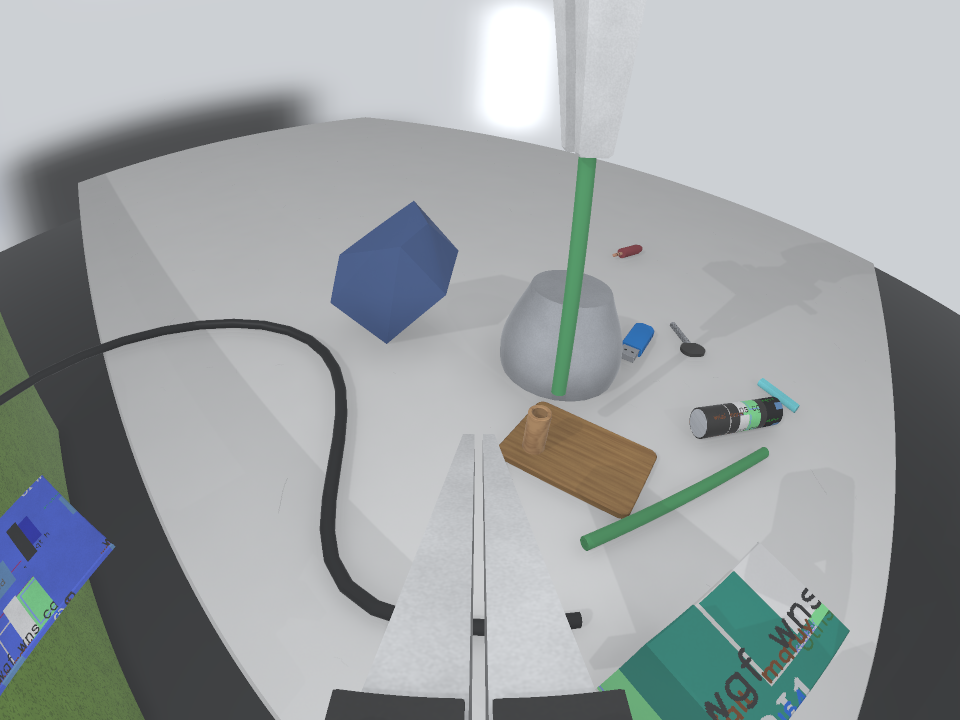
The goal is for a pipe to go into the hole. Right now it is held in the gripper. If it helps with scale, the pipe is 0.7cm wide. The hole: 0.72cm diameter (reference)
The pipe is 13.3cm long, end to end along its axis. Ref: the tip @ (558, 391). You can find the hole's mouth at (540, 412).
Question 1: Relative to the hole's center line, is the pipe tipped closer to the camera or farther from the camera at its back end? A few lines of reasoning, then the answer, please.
If it were straight, the pipe would be seen about 52° from end-on
It's seen about 56° from end-on
Its back end leans 56 - 52 = 4° farther from the camera, so its tip points closer to the camera
So: farther
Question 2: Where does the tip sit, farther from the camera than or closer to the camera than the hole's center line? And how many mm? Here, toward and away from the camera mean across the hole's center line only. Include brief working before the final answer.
Tip at (558, 391), hole at (540, 412)
Gap along the axis ≈ 8.5 mm
Pushed straight in, it lands at (555, 405)
Its miss has a component of 9.6 px farther from the camera
Scale that way ≈ 1.37 px/mm
Offset = 9.6 / 1.37 = 7.0 mm
So: 7.0 mm farther
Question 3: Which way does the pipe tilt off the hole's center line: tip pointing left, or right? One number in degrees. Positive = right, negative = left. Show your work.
Tip at (558, 391)
50 mm back along its center line: (572, 292)
If it were straight, that would be at (577, 297)
The difference has a component of 5.9 px left
At about 2.41 px/mm, that's 5.9 / 2.41 = 2.4 mm
Its back end leans asin(2.4 / 50) = 3° that way, so its tip points right
So: 3
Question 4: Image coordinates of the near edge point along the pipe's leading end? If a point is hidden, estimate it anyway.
(557, 396)
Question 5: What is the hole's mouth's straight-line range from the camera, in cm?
21.8 cm
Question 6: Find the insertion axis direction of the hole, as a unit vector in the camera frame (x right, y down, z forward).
[-0.06, 0.81, 0.58]
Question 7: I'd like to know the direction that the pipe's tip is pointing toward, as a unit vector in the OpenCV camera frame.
[-0.04, 0.86, 0.51]
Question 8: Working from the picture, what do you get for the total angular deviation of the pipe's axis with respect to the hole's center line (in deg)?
5
